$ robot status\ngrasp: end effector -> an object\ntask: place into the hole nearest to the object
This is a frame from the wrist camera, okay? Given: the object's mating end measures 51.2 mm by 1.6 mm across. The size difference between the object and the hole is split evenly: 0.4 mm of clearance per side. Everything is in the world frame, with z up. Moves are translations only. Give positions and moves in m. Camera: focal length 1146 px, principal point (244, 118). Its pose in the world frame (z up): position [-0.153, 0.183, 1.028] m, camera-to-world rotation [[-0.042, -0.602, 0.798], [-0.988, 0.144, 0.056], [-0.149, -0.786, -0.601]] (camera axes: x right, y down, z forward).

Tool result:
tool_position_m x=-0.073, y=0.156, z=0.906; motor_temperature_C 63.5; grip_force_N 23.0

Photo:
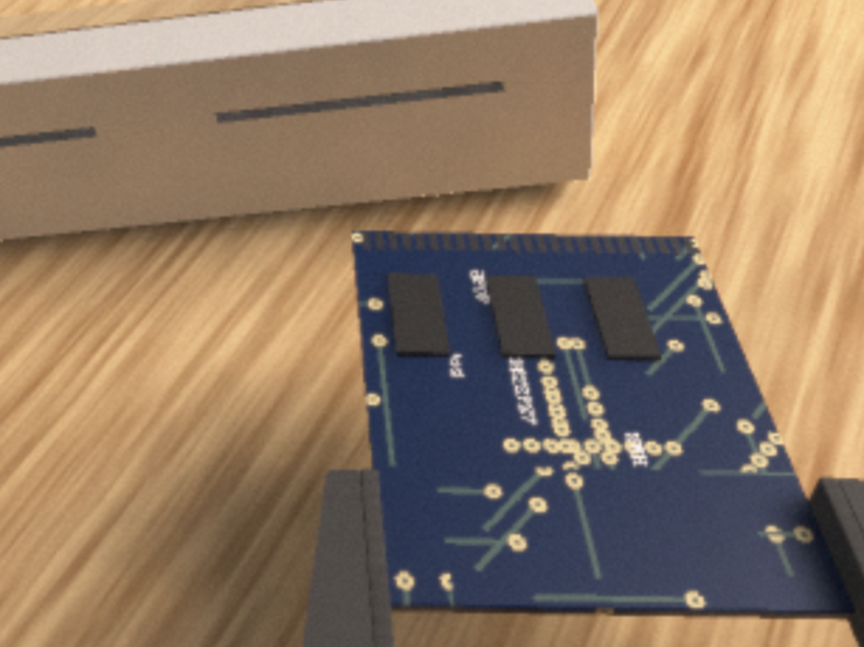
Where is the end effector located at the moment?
x=-0.073, y=0.156, z=0.906
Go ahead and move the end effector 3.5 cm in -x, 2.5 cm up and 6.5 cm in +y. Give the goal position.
x=-0.108, y=0.221, z=0.931
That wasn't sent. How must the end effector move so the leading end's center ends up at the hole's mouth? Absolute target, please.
x=-0.032, y=0.176, z=0.905
